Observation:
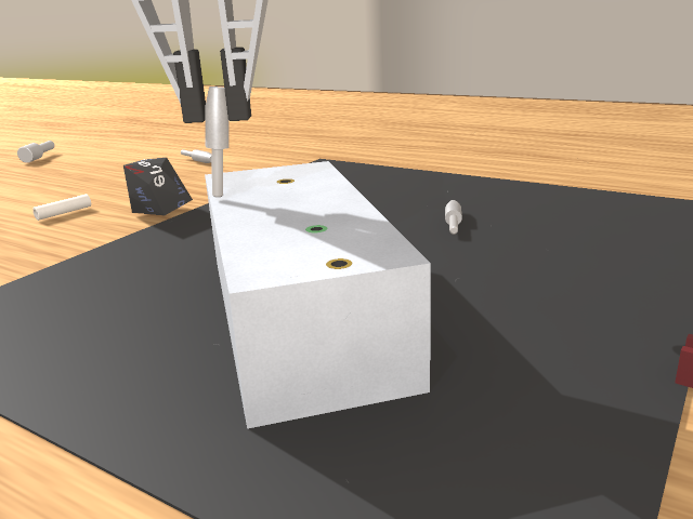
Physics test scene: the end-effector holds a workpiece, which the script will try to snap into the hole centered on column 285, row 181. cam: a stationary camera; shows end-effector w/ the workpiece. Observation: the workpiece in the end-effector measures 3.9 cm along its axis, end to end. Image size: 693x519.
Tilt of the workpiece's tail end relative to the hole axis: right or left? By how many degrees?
right, 6.7°

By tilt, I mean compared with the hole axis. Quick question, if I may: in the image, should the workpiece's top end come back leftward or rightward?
It should come back 6.7° leftward.

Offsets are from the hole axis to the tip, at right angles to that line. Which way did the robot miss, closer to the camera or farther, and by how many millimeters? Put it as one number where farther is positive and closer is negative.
-17.7 mm
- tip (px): (217, 196)
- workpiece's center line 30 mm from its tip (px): (217, 112)
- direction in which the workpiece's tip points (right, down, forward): [-0.06, 0.94, 0.33]
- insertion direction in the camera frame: [0.04, 0.92, 0.39]
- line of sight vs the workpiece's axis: 76.0°
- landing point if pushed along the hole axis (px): (218, 200)
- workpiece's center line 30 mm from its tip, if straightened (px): (206, 113)
